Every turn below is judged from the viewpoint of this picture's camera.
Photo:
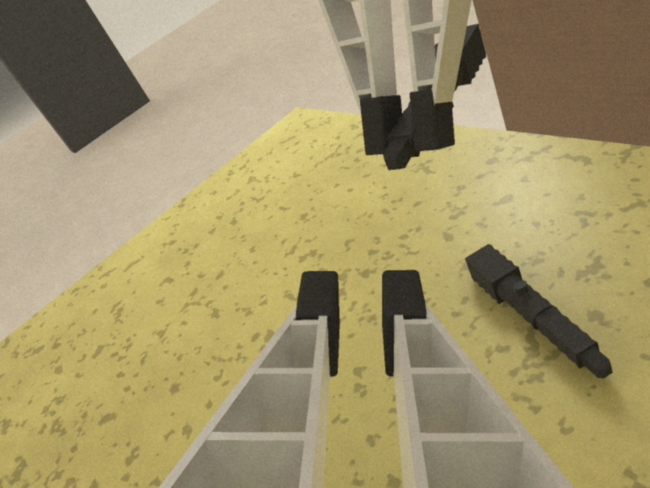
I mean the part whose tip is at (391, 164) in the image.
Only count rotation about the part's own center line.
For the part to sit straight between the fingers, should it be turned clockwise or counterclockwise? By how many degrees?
1.2 deg clockwise
